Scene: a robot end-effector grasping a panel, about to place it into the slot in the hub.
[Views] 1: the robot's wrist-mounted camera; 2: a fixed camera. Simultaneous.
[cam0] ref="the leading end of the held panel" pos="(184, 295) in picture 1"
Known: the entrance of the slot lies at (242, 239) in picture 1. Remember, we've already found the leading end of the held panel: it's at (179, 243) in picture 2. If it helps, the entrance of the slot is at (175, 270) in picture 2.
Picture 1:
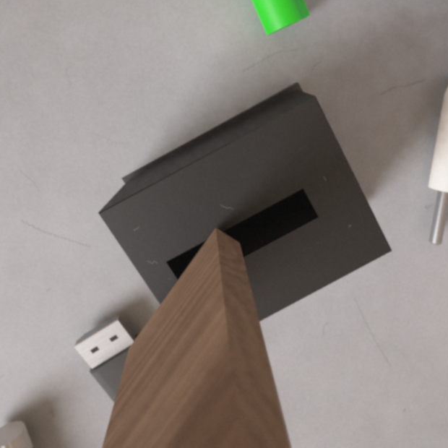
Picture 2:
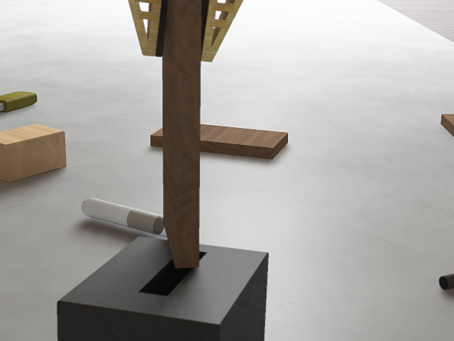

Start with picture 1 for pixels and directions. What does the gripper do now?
Tilt the panel's rear end 4° left and 3° away from the camera, pivoting on its tip. Turn it 26° clockwise, as seen from its rear end. Move the panel 12 mm right and 14 mm toward the camera. Then guide it straight in.
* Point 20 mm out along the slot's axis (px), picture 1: (245, 278)
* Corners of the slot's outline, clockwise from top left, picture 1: (165, 261), (303, 188), (318, 217), (183, 289)
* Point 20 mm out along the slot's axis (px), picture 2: (176, 200)
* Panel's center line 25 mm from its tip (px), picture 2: (180, 163)
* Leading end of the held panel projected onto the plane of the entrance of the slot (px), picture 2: (179, 248)
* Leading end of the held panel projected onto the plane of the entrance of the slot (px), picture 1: (185, 291)

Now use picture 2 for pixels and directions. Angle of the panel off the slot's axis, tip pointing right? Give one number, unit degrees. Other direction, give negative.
1
